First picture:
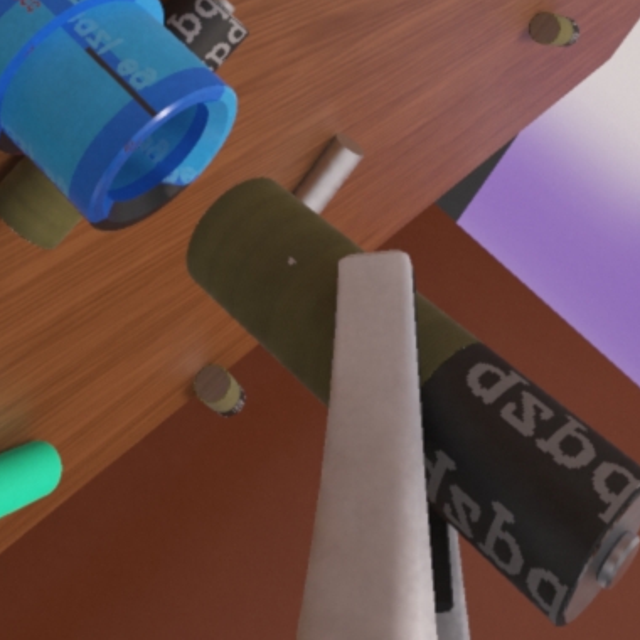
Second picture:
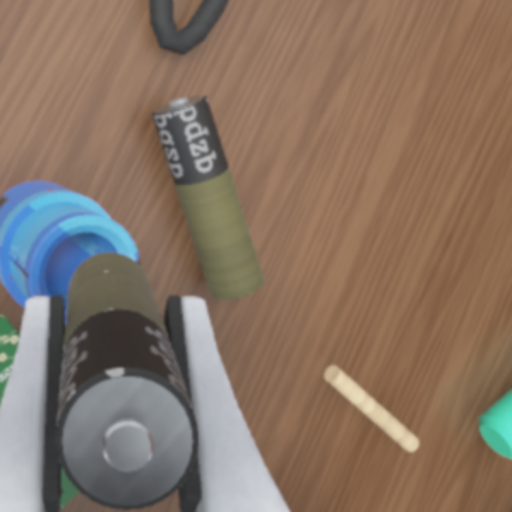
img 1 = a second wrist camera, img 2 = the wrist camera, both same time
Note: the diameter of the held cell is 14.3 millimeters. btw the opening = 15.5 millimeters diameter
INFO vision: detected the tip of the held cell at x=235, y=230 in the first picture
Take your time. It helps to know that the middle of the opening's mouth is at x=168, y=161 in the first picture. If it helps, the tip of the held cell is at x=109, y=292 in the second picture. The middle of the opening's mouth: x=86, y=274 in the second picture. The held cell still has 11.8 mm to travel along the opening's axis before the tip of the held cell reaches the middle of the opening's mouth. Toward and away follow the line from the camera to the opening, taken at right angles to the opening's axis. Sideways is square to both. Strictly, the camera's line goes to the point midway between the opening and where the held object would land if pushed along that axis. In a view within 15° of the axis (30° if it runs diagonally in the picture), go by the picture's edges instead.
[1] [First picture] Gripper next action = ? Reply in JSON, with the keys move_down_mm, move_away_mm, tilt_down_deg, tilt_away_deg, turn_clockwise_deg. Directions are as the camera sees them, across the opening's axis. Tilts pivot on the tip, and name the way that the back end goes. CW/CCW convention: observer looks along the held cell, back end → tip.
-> {"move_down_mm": -0.2, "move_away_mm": 0.0, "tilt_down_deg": 3, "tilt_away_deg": 19, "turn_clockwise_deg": 0}
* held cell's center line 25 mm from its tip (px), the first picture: x=393, y=366
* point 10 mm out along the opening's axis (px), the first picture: x=225, y=218
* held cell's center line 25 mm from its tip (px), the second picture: x=116, y=346
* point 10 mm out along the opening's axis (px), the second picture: x=105, y=288
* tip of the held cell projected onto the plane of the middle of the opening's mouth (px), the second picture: x=87, y=275
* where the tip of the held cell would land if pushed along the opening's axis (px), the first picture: x=167, y=162
